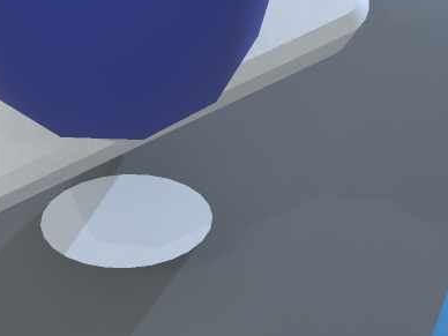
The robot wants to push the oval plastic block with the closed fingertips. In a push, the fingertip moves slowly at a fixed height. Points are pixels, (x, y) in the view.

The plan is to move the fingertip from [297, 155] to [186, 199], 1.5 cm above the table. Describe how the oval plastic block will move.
It slides along with almost no turn.
